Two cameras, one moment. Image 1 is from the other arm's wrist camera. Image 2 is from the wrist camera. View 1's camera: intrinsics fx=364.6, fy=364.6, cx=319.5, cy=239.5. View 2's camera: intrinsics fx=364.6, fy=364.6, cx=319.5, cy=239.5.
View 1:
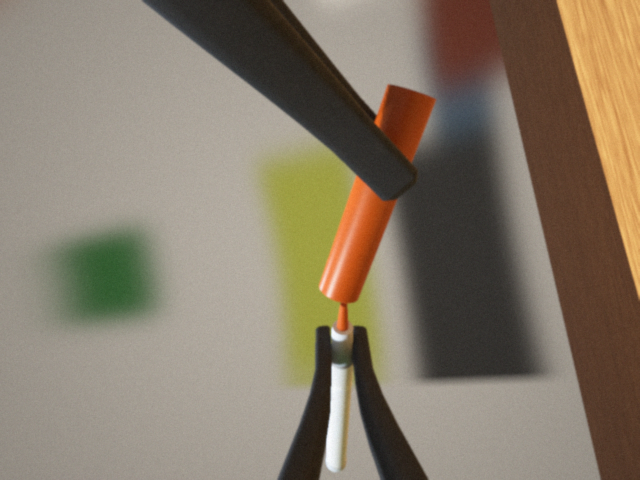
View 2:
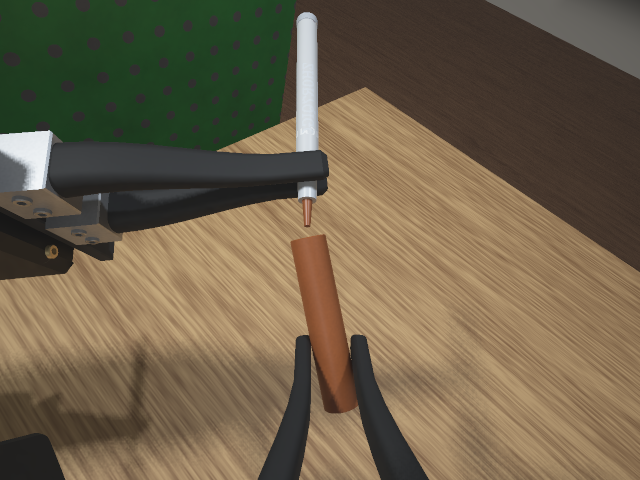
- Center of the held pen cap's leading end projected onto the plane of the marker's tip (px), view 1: [338, 304]

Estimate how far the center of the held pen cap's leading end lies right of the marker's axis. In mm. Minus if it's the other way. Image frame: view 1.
-2
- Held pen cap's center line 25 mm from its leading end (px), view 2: [323, 316]
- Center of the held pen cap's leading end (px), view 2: [307, 237]
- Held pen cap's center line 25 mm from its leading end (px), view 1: [369, 206]

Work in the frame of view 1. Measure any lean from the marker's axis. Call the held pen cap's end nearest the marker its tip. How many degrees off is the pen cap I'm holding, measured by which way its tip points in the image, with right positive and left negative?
-16°
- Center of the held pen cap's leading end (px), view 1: [338, 292]
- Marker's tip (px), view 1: [343, 304]
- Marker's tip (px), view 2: [307, 226]
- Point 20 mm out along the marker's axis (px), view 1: [346, 244]

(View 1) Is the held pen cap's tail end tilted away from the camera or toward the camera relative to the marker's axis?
Away
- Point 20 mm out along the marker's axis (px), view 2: [307, 288]
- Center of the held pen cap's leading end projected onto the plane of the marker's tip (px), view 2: [307, 224]
